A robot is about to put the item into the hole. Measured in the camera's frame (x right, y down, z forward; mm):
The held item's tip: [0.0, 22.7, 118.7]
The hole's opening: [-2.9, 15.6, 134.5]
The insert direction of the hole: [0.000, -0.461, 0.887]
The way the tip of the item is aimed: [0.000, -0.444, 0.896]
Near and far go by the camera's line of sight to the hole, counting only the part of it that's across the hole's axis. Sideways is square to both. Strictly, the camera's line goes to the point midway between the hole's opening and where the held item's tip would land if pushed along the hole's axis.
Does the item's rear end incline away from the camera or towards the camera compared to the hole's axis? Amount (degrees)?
1° towards
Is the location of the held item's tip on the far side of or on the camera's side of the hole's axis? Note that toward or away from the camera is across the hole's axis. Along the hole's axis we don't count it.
camera's side
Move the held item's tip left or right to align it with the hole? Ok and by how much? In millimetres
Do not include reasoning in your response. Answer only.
2.9 mm left
